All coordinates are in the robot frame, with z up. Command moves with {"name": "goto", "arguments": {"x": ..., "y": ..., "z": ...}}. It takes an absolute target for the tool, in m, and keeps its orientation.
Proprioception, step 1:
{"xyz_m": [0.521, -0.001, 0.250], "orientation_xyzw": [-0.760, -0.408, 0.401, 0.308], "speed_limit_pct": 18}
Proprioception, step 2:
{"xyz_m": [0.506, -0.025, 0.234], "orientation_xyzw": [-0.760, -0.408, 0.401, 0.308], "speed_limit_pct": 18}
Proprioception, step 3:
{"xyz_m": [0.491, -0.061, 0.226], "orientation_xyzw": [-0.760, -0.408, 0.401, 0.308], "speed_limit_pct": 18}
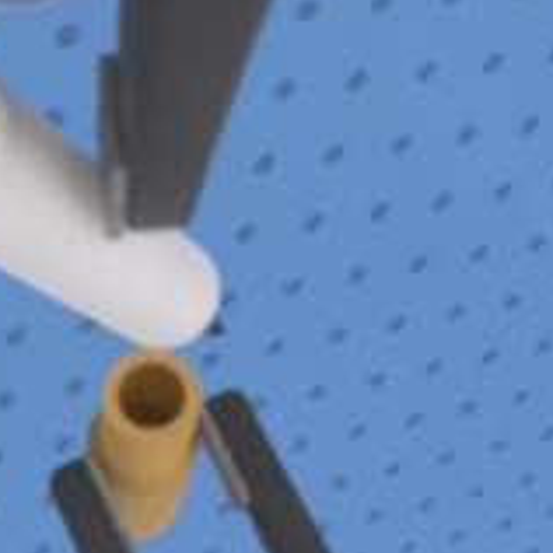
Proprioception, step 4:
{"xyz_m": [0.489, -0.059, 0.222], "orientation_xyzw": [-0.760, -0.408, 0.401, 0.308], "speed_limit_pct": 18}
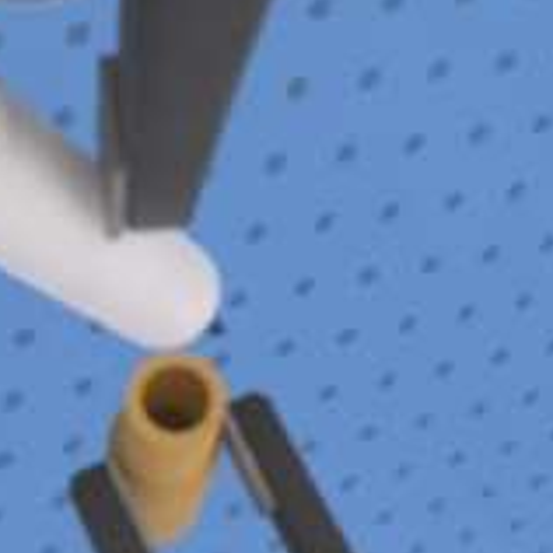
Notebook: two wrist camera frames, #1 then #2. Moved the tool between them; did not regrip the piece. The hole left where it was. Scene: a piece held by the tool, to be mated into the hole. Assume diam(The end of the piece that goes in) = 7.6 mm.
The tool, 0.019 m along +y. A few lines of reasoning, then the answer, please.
Now at [0.489, -0.059, 0.222]
Move by [0.000, 0.019, 0.000]
x: 0.489 + 0.000 = 0.489
y: -0.059 + 0.019 = -0.040
z: 0.222 + 0.000 = 0.222
Answer: {"name": "goto", "arguments": {"x": 0.489, "y": -0.040, "z": 0.222}}
